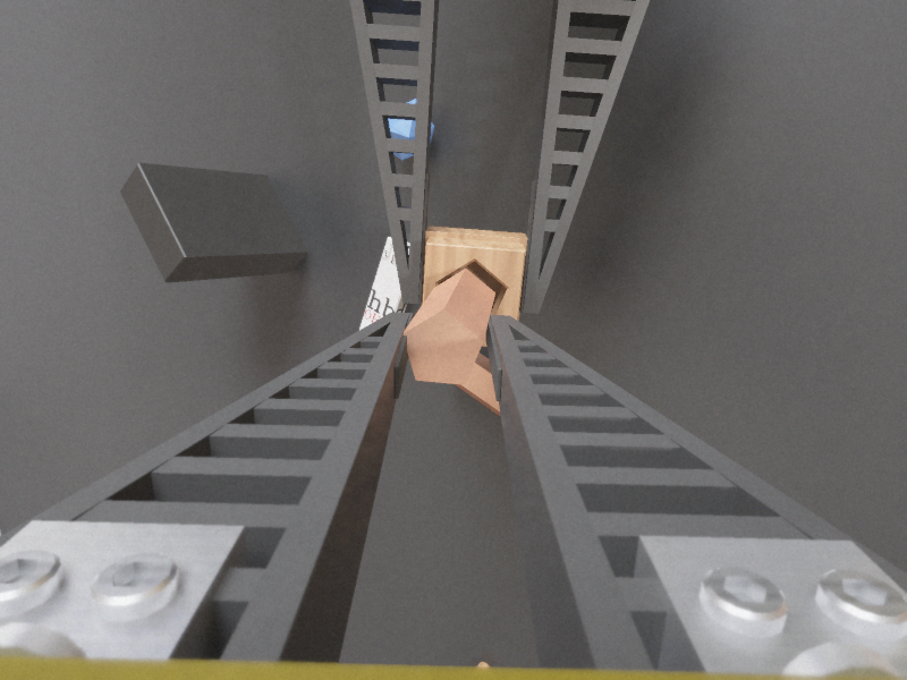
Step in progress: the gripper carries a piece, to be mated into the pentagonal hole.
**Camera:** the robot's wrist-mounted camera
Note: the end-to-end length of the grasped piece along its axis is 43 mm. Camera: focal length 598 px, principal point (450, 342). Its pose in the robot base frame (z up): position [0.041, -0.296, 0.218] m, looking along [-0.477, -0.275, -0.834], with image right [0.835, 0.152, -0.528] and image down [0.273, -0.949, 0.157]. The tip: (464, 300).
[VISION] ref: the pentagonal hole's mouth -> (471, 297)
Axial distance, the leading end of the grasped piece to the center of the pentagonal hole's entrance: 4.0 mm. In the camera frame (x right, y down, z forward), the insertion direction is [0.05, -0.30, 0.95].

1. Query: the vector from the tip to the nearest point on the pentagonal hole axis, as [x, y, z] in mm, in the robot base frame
[1.8, 0.2, -1.0]

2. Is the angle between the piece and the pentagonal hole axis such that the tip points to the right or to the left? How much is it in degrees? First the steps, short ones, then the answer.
Tip at (464, 300)
30 mm back along its center line: (450, 332)
If it were straight, that would be at (460, 330)
The difference has a component of 10.5 px to the left
At about 4.36 px/mm, that's 10.5 / 4.36 = 2.4 mm
Its rear end leans asin(2.4 / 30) = 5° that way, so its tip points to the right
=> right, 5°

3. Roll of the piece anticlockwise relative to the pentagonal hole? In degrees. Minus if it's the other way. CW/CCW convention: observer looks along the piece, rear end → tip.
1

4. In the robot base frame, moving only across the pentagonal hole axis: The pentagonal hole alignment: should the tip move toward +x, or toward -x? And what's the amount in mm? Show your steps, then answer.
Move to the right ≈ 2.0 mm, along [0.86, 0.15, -0.49]
Move toward the bottom of the picture ≈ 0.1 mm, along [0.12, -0.99, -0.10]
x: 2.0 × 0.86 + 0.1 × 0.12 = 1.7 mm
=> +x, 1.7 mm

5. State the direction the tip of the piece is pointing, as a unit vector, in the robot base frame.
[-0.43, 0.05, -0.90]

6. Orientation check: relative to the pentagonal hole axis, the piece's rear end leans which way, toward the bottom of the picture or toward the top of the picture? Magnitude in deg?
down, 1°

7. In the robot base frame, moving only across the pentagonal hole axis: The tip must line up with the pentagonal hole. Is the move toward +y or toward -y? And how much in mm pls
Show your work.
Move to the right ≈ 2.0 mm, along [0.86, 0.15, -0.49]
Move toward the bottom of the picture ≈ 0.1 mm, along [0.12, -0.99, -0.10]
y: 2.0 × 0.15 + 0.1 × -0.99 = 0.2 mm
=> +y, 0.2 mm
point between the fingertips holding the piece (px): (449, 326)
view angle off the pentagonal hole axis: 13°
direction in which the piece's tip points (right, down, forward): [0.13, -0.31, 0.94]
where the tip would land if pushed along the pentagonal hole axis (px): (464, 296)
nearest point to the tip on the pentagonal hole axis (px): (471, 300)
